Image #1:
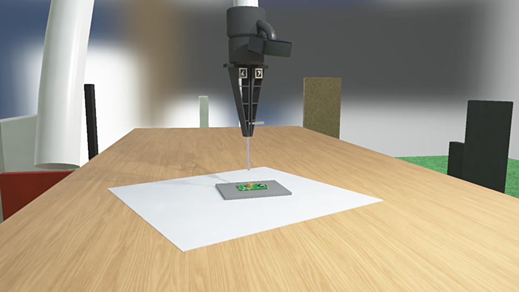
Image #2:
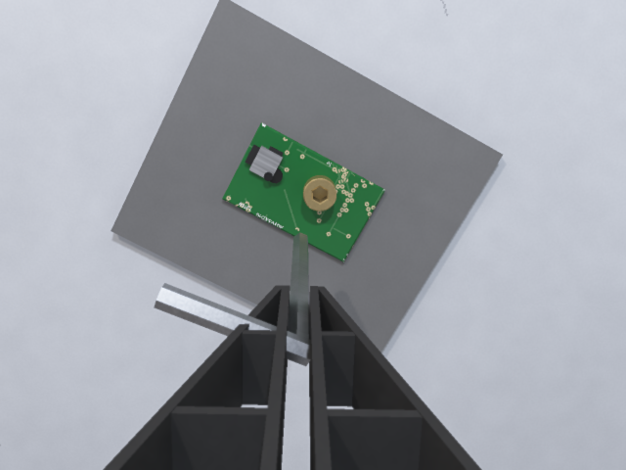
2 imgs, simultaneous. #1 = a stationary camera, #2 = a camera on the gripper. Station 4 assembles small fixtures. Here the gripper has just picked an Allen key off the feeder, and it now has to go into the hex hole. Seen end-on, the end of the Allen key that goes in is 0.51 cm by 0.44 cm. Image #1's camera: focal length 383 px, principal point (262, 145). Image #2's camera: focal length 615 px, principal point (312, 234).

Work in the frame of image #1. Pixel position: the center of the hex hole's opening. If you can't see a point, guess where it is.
(250, 183)

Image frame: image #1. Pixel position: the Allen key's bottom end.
(248, 170)

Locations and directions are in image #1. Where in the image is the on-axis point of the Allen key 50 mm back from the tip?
(248, 141)

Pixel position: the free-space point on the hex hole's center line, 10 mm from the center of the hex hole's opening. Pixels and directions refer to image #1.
(250, 177)

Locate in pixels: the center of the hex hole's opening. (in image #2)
(319, 195)

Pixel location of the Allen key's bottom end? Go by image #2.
(300, 239)

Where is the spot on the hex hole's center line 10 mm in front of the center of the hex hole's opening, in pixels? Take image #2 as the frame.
(320, 200)

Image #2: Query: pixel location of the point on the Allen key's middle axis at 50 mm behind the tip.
(299, 292)

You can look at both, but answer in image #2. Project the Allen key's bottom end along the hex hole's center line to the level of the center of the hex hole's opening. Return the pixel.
(302, 224)

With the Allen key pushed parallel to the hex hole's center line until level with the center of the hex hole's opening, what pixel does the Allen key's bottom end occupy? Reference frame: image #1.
(248, 181)

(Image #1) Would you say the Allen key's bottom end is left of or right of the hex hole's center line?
left

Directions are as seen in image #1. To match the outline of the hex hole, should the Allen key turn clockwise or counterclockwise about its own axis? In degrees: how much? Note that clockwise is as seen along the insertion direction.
clockwise, 5 deg

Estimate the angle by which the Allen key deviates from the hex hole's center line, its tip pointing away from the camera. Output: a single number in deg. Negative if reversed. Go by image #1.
1

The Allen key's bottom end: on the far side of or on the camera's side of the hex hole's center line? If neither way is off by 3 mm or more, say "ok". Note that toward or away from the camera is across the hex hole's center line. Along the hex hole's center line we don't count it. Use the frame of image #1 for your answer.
far side

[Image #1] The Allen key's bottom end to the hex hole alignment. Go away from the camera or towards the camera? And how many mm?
towards, 12.1 mm

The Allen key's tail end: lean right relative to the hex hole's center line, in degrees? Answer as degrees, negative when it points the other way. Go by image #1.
-1

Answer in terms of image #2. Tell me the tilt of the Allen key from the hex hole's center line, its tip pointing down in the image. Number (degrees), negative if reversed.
0

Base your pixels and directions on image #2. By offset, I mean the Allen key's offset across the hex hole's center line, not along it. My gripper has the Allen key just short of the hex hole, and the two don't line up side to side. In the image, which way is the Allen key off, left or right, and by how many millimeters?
Left, 6.3 mm

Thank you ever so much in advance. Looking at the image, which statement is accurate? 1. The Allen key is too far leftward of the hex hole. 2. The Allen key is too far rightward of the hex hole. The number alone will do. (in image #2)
1
